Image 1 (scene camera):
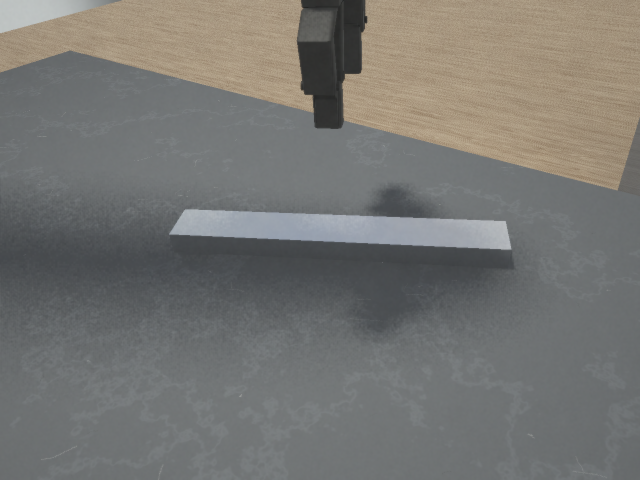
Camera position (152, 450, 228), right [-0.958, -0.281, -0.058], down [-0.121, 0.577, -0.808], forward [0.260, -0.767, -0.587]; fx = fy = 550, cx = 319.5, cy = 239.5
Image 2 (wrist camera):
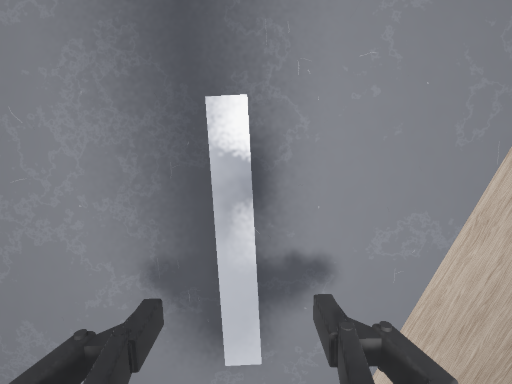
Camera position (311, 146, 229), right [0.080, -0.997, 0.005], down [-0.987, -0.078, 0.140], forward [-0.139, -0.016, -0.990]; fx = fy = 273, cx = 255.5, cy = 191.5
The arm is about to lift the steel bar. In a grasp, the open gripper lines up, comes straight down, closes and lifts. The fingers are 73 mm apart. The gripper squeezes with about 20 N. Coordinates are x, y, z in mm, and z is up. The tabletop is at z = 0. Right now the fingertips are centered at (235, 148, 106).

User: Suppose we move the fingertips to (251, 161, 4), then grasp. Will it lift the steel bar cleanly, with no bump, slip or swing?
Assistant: Yes.

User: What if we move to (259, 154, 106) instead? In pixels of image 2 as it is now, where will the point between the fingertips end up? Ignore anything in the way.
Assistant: (229, 261)

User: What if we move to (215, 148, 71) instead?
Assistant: (239, 308)

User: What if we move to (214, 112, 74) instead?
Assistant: (296, 316)

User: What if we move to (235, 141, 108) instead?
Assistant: (252, 313)

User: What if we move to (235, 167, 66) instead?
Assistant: (212, 272)

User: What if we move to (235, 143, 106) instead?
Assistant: (247, 310)

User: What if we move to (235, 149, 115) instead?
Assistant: (235, 322)

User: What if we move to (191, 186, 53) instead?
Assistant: (183, 321)
